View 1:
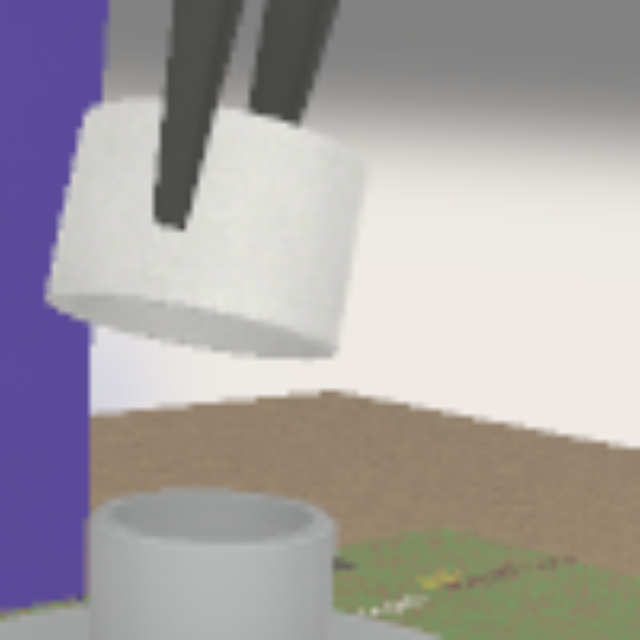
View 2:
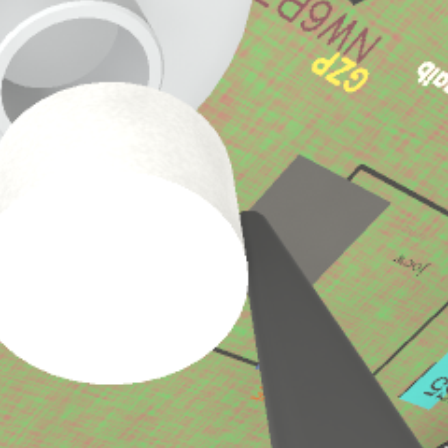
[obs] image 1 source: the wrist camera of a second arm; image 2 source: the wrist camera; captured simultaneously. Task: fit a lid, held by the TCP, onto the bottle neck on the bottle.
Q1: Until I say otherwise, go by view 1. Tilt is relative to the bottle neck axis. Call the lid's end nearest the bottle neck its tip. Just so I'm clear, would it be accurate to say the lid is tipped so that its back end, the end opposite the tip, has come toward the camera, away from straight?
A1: No
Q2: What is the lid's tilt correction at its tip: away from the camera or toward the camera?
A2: The tip needs 14.2° away from the camera.
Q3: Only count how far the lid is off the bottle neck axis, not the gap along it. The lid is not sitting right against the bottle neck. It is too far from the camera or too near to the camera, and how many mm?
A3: Too far from the camera, by 1.3 mm.
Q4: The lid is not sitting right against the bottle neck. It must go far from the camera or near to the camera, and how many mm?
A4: Near to the camera, by 1.3 mm.
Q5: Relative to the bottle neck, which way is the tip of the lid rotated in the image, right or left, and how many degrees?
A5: Left, 8.2 degrees
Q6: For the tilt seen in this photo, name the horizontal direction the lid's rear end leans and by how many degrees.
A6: Right, 8.2°
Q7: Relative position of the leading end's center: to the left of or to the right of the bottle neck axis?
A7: left
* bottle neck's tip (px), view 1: [212, 514]
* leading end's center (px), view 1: [191, 328]
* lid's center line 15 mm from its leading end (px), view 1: [213, 212]
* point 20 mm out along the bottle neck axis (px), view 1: [217, 357]
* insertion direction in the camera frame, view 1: [-0.07, 0.99, 0.13]
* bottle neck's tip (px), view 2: [76, 84]
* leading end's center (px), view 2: [111, 187]
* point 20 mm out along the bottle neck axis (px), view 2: [108, 155]
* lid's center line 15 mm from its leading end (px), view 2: [111, 247]
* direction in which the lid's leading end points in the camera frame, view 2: [0.00, -0.57, 0.82]
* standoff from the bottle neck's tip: 23.4 mm
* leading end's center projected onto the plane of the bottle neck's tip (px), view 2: [74, 103]
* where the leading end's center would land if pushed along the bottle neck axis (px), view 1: [185, 511]
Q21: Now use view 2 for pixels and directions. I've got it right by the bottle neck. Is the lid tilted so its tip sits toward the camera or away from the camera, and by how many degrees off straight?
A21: Tip away from the camera, 9.9°
